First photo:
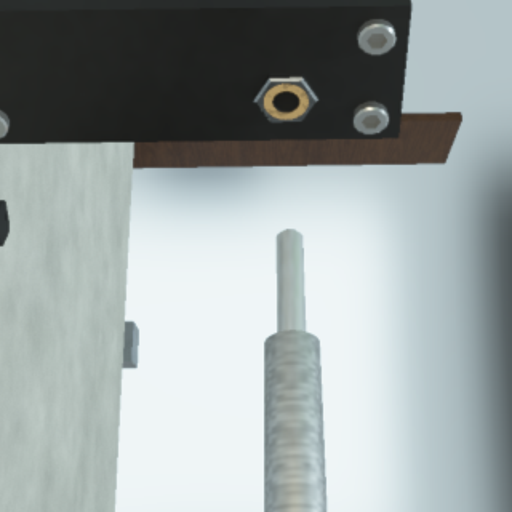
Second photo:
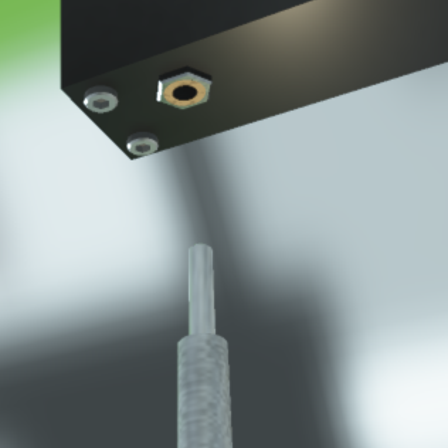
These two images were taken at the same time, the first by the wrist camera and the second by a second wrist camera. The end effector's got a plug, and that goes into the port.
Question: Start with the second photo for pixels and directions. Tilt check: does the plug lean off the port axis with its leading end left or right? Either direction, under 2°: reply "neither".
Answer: right
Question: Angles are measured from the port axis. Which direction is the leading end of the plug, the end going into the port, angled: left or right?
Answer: right
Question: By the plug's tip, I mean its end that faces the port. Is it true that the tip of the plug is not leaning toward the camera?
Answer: Yes
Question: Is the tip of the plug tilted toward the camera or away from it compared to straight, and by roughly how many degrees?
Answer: Away from the camera, 8.4°
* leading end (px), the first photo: [289, 234]
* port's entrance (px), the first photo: [286, 102]
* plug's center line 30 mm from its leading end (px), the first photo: [293, 428]
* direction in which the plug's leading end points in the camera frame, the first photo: [-0.02, -0.77, 0.63]
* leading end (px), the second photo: [200, 248]
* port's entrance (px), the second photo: [184, 92]
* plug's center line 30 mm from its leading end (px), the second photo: [204, 420]
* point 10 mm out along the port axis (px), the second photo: [188, 137]
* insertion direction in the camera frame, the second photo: [-0.08, -0.85, 0.51]
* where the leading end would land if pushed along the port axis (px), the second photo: [186, 94]
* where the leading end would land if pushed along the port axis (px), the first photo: [285, 99]
